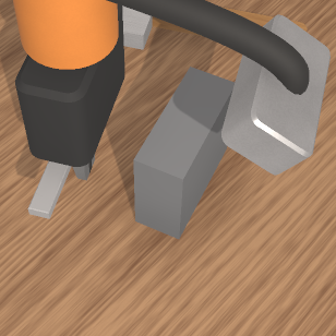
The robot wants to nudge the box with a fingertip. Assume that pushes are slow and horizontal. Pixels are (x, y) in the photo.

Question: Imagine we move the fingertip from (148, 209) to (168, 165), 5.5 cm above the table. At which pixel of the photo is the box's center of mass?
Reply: (184, 153)

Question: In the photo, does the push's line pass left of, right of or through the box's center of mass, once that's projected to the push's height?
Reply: Through it

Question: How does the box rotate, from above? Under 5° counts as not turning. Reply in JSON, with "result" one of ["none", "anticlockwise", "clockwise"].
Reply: {"result": "none"}
